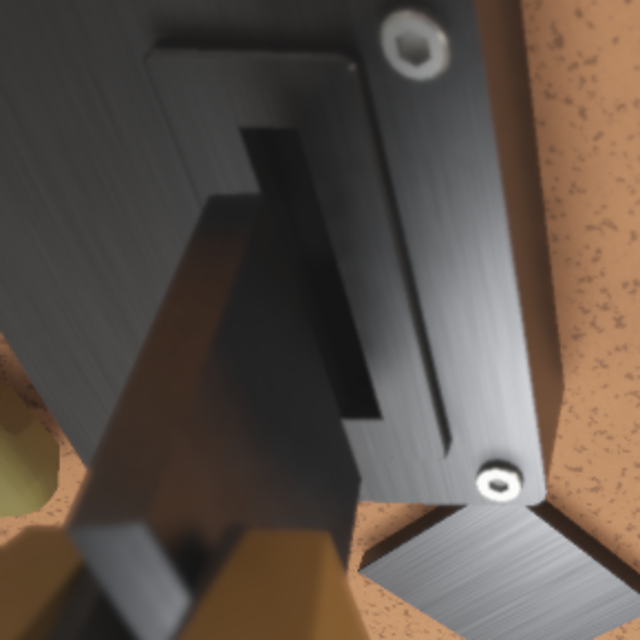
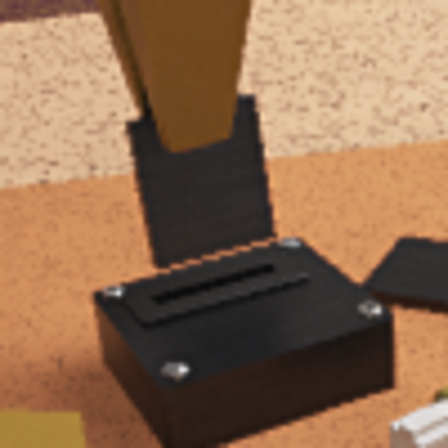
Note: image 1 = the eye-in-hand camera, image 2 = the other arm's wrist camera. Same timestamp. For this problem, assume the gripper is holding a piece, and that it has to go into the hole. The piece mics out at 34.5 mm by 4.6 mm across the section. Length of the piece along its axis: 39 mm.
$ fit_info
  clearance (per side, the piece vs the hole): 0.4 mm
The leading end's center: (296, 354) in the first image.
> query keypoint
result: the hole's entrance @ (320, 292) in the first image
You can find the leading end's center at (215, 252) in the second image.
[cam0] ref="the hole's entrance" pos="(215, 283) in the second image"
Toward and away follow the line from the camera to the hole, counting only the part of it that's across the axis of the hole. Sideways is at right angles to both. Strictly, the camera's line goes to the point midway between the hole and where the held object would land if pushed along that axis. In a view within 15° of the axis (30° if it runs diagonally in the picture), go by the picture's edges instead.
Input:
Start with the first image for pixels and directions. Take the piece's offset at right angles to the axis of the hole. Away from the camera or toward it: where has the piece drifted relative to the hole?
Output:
Away from it
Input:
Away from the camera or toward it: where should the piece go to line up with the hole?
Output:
Toward it
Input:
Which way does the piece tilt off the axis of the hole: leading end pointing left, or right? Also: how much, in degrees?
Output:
left, 7°
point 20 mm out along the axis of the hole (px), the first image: (253, 419)
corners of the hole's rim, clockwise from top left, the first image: (237, 126), (297, 128), (384, 420), (337, 419)
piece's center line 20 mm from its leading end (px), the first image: (259, 500)
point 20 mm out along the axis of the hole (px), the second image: (207, 215)
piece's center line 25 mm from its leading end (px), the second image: (199, 160)
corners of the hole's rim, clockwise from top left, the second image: (150, 296), (269, 263), (278, 270), (157, 305)
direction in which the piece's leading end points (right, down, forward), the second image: [0.14, 0.91, 0.39]
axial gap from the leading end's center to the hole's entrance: 9 mm
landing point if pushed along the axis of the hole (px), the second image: (218, 282)
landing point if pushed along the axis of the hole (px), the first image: (323, 301)
